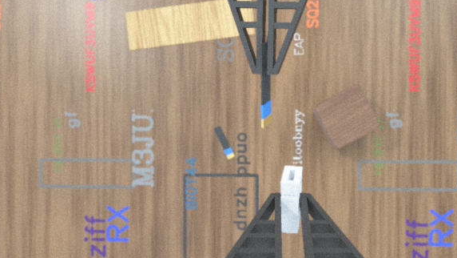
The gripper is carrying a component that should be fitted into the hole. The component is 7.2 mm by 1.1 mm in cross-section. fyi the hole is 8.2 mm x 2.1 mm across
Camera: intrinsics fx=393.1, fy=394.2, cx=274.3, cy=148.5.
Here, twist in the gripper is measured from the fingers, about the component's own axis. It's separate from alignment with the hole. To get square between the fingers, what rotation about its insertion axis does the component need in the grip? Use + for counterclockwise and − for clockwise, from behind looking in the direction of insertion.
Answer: 16°

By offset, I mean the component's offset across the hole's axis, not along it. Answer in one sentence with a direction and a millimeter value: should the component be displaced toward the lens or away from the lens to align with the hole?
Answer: It should be displaced 24.9 mm toward the lens.

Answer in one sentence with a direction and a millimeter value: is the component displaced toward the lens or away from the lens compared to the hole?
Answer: It is displaced 24.9 mm away from the lens.

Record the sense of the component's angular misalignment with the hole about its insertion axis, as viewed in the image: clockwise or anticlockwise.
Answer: clockwise

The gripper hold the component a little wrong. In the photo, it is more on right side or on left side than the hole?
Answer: Left side
